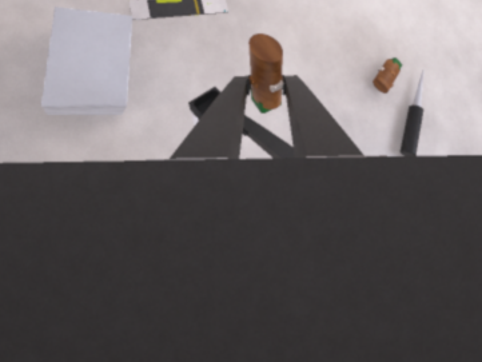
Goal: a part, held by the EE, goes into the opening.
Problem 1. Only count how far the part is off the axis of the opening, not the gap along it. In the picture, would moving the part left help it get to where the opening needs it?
Yes

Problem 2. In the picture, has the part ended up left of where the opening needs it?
No

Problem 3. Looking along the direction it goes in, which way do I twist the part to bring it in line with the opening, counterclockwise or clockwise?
Twist it 10° counterclockwise.

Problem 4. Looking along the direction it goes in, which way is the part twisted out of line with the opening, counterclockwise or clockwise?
It's twisted 10° clockwise out of line.

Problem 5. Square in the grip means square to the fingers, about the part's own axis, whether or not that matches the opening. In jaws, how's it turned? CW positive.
-30°

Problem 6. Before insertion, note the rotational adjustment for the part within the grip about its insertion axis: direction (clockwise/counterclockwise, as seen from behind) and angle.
Clockwise, 30°
